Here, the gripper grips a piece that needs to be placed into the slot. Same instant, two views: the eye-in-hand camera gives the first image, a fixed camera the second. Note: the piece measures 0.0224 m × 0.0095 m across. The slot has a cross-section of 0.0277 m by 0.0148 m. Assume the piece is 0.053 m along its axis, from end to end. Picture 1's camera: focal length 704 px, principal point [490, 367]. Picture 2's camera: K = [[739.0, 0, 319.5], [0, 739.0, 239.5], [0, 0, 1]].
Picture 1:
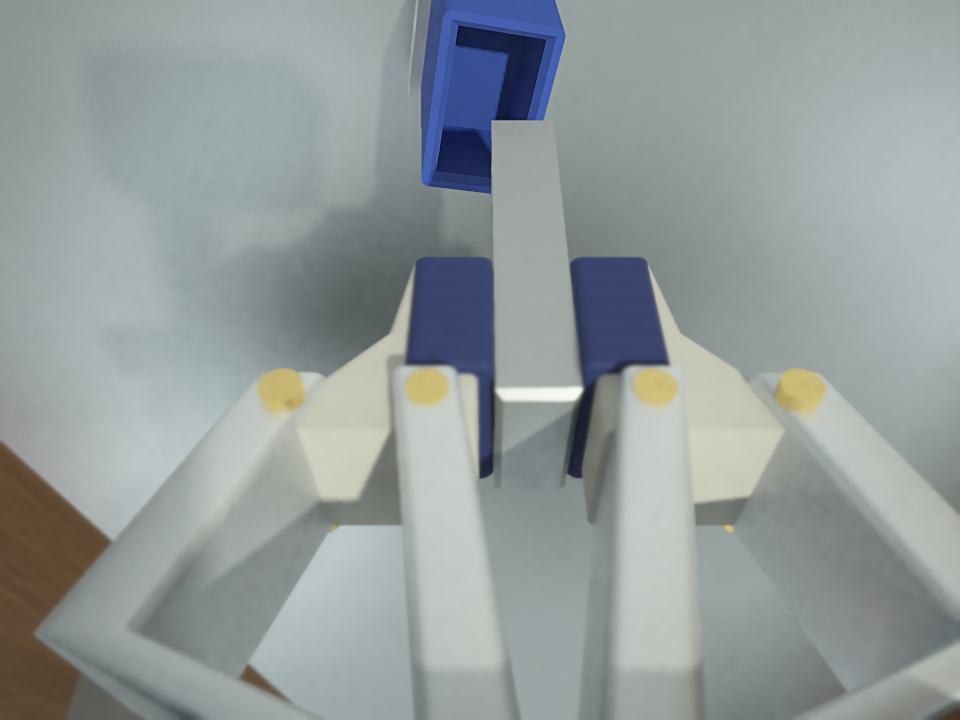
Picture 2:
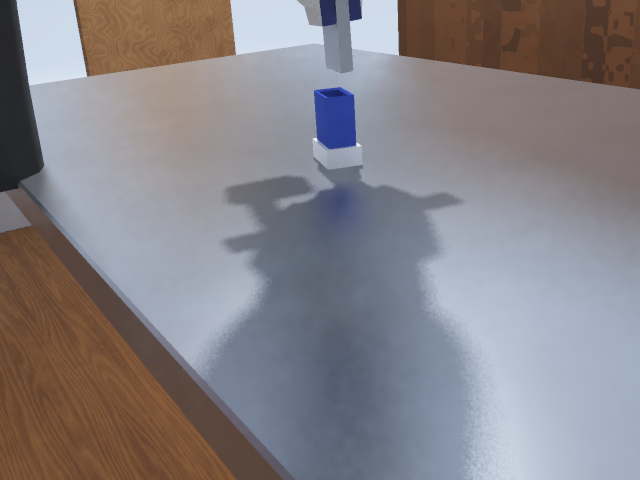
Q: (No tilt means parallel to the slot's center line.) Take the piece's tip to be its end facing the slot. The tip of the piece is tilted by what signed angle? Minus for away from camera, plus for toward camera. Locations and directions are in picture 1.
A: +3°
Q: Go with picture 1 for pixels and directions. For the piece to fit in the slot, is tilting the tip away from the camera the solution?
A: Yes
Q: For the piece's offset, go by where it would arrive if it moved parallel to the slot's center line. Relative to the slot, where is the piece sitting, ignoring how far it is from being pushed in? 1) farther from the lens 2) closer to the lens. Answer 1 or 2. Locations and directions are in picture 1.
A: 1
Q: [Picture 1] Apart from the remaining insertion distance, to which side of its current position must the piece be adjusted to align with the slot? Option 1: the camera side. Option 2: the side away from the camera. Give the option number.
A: 1
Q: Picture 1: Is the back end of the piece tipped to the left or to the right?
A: left
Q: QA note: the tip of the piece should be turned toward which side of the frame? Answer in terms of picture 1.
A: Left
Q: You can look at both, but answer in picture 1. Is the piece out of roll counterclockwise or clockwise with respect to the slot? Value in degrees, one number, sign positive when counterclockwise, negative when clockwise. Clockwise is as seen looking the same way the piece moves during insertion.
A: 11
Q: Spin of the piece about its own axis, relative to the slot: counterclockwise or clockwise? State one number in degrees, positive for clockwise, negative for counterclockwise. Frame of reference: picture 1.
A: -11
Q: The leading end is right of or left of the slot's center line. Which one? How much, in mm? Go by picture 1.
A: 3.9 mm right
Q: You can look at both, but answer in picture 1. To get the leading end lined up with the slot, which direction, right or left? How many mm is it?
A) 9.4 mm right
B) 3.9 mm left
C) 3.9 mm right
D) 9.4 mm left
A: B
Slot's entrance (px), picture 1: [488, 113]
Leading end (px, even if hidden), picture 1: [519, 176]
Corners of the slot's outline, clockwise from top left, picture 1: [458, 28], [547, 43], [512, 184], [436, 175]
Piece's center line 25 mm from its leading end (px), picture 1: [525, 285]
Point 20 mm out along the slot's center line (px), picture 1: [495, 179]
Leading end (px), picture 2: [339, 69]
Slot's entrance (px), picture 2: [333, 92]
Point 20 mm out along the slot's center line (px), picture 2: [331, 63]
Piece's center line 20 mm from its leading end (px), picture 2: [337, 40]
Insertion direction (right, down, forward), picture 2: [0.06, 0.92, 0.37]
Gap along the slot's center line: 15.3 mm
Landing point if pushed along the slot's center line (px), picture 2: [340, 92]
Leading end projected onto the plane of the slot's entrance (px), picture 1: [511, 127]
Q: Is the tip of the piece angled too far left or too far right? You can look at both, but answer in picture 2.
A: Too far right
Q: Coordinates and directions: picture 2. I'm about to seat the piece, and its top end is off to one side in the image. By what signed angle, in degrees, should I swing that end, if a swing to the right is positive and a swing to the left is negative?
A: 2°
